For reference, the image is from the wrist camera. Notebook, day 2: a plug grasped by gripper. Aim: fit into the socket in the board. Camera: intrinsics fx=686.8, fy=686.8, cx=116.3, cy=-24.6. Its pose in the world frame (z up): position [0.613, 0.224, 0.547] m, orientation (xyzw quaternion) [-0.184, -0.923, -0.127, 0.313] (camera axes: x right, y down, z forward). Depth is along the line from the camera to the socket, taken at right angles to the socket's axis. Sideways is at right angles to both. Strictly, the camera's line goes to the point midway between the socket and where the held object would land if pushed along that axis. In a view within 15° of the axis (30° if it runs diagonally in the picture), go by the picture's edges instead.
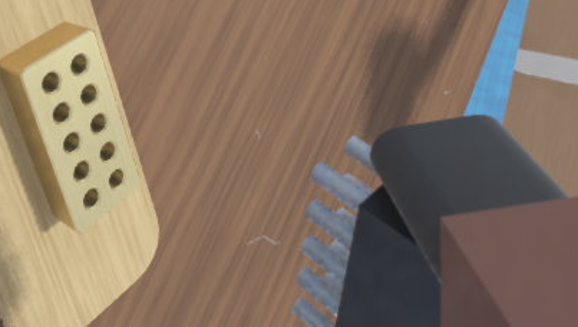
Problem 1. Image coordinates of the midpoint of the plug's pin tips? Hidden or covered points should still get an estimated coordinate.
(322, 229)
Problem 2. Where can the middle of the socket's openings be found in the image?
(86, 133)
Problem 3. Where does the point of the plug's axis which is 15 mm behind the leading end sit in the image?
(407, 293)
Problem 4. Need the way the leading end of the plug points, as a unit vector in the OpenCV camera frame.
[-0.63, -0.37, 0.68]
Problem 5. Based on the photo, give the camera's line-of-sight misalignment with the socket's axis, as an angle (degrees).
41 degrees
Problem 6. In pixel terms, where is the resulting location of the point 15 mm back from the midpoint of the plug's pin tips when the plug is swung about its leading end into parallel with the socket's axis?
(410, 271)
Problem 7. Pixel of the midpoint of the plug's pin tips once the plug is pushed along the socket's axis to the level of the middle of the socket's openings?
(96, 122)
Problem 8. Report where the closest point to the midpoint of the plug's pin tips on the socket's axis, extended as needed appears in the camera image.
(311, 246)
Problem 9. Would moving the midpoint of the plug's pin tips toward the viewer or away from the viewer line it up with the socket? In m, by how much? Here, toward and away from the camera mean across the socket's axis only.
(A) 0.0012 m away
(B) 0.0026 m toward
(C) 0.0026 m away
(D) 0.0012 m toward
D
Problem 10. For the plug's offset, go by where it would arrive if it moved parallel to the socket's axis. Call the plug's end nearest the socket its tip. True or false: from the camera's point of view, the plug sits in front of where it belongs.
False
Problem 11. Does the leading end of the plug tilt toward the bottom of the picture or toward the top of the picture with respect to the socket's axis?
Up
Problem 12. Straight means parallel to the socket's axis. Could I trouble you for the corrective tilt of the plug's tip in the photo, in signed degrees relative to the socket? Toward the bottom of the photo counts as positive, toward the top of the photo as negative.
+12°
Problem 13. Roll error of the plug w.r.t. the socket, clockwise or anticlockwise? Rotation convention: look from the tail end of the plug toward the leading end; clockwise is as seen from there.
Clockwise
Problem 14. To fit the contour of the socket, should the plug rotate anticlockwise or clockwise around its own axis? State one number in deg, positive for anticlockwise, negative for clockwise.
3
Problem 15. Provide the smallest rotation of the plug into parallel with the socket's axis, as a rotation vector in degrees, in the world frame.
[15, -3, 0]
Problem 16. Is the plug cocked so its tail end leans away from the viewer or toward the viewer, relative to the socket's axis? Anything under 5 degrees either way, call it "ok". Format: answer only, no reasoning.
Away
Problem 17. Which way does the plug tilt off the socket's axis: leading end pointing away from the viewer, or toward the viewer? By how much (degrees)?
Toward, 10 degrees
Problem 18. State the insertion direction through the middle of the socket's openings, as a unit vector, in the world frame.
[0.00, 0.00, -1.00]
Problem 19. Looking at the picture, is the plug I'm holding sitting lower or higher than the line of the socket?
higher
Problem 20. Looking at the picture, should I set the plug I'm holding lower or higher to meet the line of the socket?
lower
